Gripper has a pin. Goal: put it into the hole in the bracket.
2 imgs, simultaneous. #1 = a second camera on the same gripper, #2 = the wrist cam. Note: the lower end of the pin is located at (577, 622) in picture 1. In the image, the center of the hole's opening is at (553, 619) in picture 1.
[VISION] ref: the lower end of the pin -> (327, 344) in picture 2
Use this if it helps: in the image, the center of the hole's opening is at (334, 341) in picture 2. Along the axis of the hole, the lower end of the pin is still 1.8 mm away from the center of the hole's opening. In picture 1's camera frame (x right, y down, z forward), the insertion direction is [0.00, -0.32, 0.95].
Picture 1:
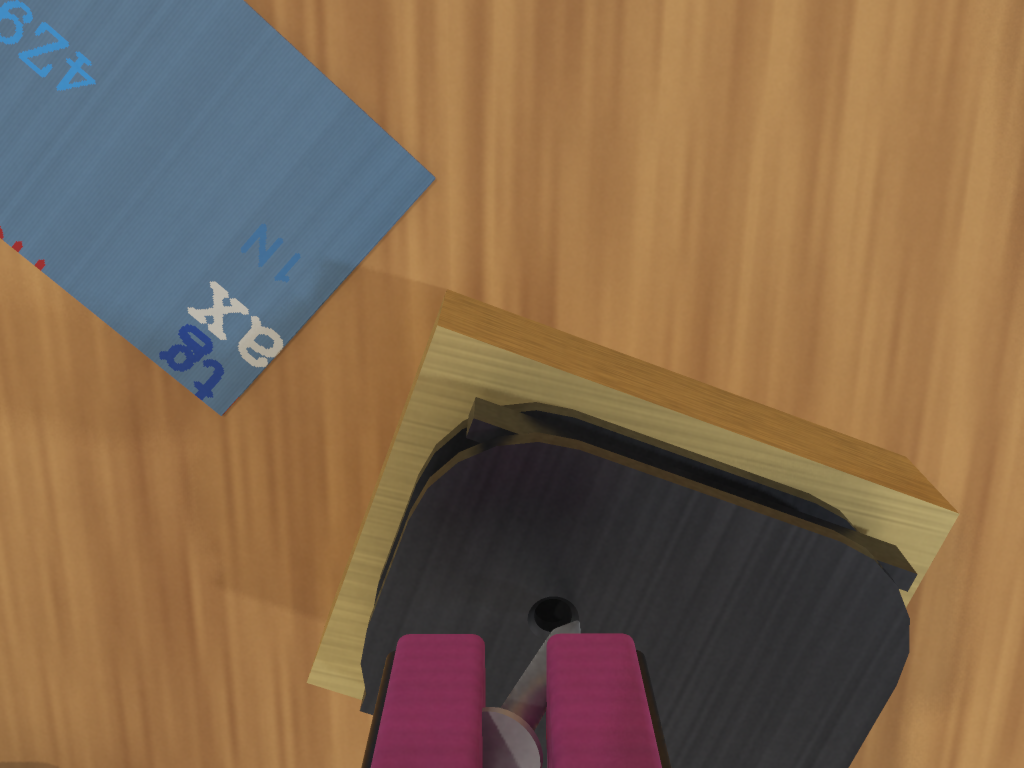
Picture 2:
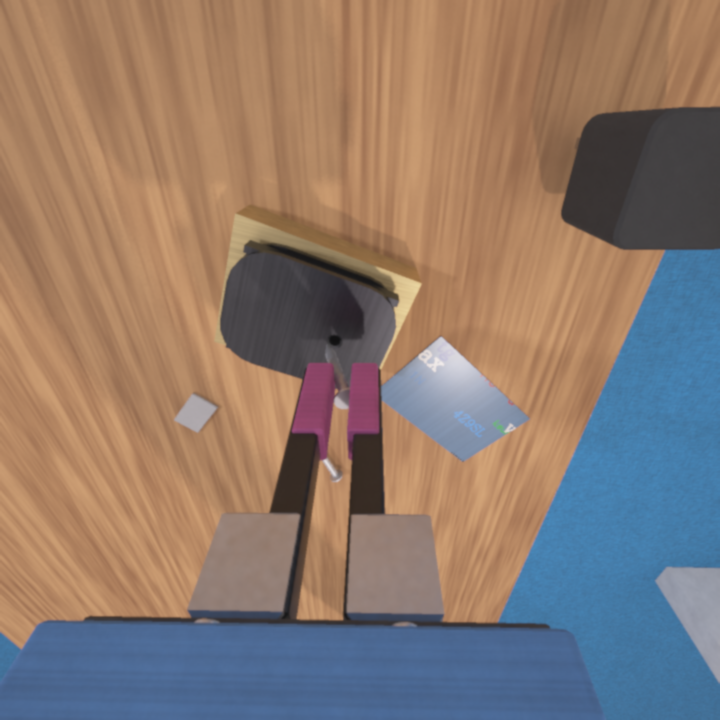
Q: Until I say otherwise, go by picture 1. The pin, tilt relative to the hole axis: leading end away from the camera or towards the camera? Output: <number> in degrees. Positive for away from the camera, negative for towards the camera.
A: 10
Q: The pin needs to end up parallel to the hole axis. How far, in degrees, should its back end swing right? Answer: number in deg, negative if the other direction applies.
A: 17
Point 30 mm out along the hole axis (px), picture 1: (563, 764)
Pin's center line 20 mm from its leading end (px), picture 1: (536, 689)
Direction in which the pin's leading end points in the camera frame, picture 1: [0.31, -0.18, 0.94]
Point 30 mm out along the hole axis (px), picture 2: (327, 380)
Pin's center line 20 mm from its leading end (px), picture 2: (337, 373)
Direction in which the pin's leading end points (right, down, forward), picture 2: [-0.29, -0.63, 0.72]
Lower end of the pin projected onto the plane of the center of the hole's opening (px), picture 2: (327, 342)
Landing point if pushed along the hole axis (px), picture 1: (576, 615)
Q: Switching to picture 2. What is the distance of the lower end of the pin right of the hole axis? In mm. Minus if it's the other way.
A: -3.0
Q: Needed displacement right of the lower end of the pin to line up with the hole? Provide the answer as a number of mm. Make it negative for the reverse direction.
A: 3.0
